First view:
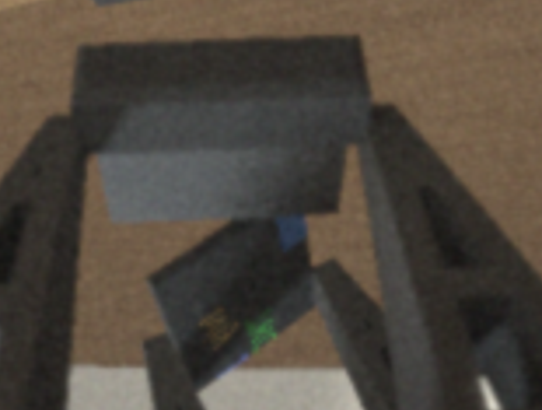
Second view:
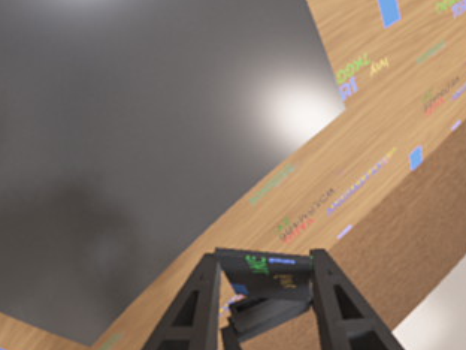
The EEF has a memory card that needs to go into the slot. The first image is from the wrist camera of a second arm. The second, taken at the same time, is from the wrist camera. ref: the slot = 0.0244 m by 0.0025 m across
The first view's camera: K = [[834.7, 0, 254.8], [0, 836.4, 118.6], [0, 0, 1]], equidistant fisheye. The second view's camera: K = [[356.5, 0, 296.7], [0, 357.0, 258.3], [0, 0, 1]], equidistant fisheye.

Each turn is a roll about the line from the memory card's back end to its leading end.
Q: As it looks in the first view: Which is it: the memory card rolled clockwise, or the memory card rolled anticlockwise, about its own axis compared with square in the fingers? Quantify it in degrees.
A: Anticlockwise, 10°
